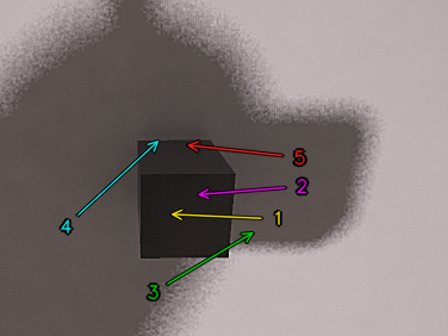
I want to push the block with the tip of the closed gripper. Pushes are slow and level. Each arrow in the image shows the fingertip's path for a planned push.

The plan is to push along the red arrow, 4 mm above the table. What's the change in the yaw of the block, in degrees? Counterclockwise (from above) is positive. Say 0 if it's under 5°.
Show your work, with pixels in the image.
The push goes from (282, 155) to (188, 145).
In the image, it goes mostly left.
The center of mass is at (178, 193). Projected to the push's height, it's at (174, 178).
The push's line passes above the center of mass.
Pushing left, above the center of mass, turns it counterclockwise.
Answer: 43
